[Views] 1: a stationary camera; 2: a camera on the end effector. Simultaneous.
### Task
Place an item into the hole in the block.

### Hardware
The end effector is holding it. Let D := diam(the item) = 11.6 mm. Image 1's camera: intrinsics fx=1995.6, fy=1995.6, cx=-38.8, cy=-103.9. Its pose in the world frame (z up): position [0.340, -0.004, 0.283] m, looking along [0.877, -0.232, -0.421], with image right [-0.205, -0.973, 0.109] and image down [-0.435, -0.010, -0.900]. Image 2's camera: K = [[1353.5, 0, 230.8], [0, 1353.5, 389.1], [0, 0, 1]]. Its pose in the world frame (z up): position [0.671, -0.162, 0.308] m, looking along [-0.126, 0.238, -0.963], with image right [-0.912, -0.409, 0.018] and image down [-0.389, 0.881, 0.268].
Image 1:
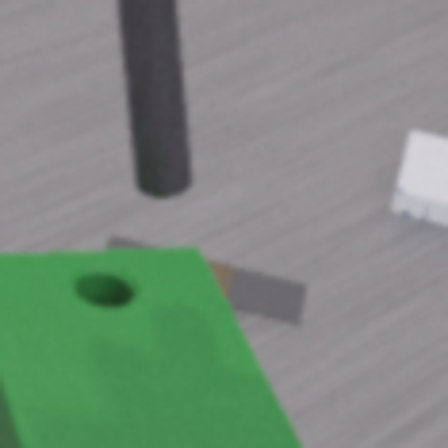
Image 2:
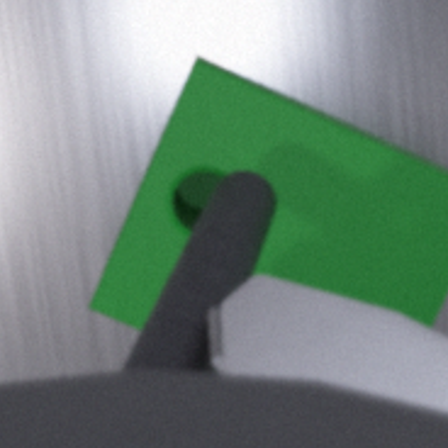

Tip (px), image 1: (164, 184)
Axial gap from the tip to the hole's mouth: 28 mm
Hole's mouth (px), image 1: (104, 285)
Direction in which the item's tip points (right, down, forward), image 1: [0.12, 0.91, 0.40]
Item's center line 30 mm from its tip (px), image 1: (151, 51)
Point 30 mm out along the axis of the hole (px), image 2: (203, 227)
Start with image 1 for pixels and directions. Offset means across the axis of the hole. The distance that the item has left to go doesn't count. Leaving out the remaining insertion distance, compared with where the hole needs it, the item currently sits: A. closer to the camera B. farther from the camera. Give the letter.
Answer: A
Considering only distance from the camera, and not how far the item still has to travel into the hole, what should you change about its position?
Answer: Move it farther from the camera
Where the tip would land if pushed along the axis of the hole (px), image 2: (240, 181)
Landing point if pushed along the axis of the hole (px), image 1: (143, 299)
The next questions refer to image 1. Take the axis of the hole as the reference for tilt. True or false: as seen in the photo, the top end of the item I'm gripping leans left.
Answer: True
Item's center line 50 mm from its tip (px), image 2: (199, 306)
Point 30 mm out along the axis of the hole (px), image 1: (126, 162)
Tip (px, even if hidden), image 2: (244, 201)
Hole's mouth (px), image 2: (203, 203)
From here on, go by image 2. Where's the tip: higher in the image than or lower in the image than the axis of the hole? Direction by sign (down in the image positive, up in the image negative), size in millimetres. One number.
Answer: -4
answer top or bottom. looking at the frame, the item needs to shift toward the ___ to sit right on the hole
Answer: bottom
